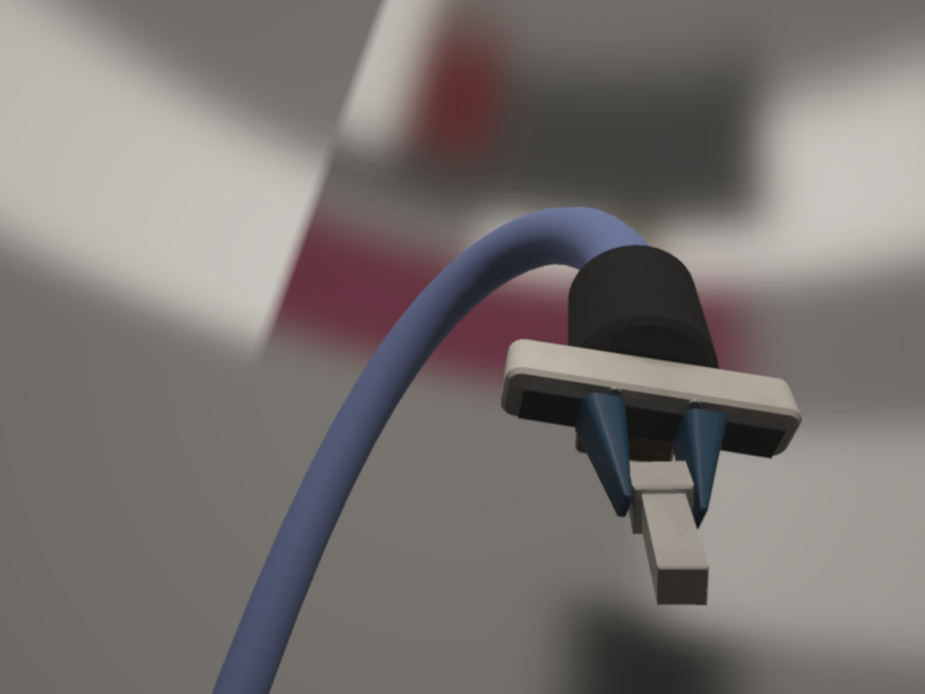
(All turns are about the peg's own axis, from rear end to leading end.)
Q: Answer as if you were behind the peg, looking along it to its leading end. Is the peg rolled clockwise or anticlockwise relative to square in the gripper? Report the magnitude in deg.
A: clockwise, 13 deg

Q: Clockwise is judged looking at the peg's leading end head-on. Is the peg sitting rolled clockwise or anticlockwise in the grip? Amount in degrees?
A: anticlockwise, 13 deg

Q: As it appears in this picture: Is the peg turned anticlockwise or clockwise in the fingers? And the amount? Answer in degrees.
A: anticlockwise, 13 deg
